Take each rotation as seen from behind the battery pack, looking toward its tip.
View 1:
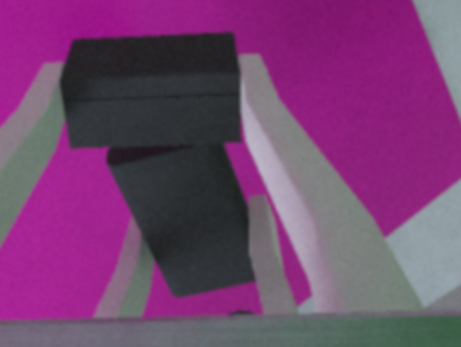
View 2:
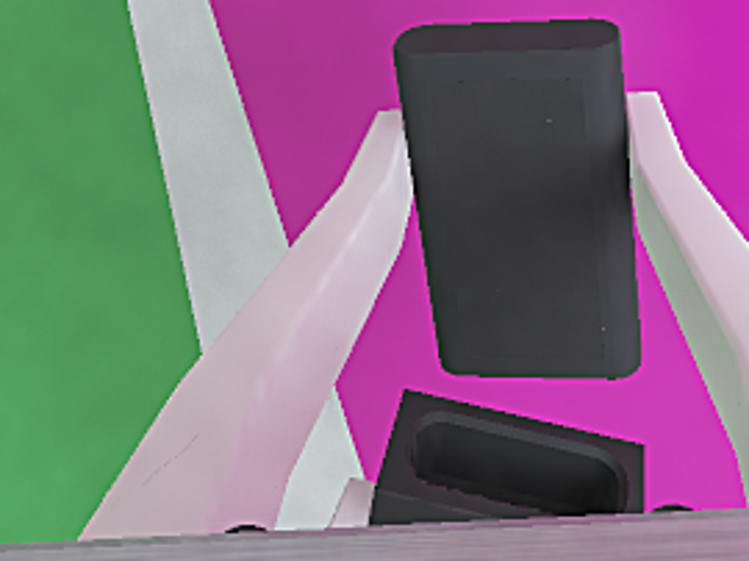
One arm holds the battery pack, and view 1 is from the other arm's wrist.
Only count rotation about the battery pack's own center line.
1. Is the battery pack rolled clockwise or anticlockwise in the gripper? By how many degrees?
6° clockwise

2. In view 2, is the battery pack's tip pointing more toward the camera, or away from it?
away
